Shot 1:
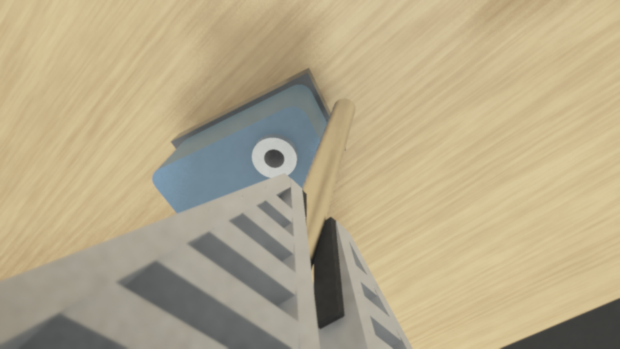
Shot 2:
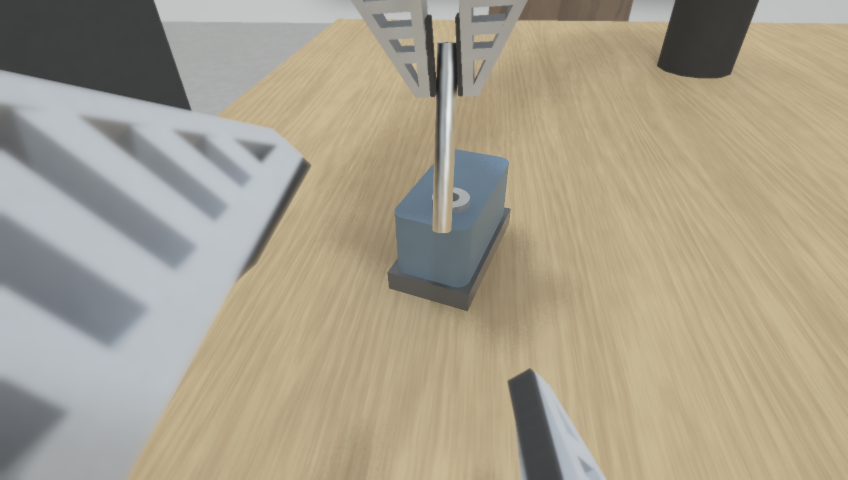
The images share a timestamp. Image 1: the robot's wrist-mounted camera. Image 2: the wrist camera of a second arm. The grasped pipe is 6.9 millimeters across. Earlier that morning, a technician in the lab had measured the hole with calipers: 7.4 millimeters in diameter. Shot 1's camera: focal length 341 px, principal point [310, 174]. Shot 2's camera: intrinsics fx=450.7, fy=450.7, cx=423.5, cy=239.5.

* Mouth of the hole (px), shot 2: [450, 196]
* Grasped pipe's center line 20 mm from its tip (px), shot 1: [333, 143]
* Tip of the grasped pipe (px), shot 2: [441, 229]

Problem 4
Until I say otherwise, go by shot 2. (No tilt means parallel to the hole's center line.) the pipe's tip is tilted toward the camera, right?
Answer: yes

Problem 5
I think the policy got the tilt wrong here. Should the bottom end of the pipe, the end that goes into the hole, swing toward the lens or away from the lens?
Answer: away
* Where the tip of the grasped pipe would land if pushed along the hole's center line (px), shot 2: [441, 241]
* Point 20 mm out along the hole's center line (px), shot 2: [451, 154]
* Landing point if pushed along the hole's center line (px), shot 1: [343, 103]
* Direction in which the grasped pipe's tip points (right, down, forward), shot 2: [-0.02, 0.92, 0.40]
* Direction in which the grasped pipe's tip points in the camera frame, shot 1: [0.23, -0.60, 0.77]
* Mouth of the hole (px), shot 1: [274, 158]
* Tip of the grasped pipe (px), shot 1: [344, 108]
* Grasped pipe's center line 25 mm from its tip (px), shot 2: [444, 161]

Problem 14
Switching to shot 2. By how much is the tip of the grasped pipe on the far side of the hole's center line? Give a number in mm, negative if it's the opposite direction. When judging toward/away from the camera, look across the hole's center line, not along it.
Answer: -31.2

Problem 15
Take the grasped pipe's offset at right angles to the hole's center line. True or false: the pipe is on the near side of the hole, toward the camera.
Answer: True

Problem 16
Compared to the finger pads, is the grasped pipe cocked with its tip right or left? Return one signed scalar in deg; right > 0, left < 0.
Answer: -3.7

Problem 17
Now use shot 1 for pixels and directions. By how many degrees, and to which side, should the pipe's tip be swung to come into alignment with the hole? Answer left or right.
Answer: 8.9 degrees, left

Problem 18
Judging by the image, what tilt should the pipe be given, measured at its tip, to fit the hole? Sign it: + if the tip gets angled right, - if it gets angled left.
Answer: -8.9°

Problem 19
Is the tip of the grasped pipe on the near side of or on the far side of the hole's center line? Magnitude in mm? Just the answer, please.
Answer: 23.7 mm to the near side

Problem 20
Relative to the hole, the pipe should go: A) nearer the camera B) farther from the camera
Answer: B
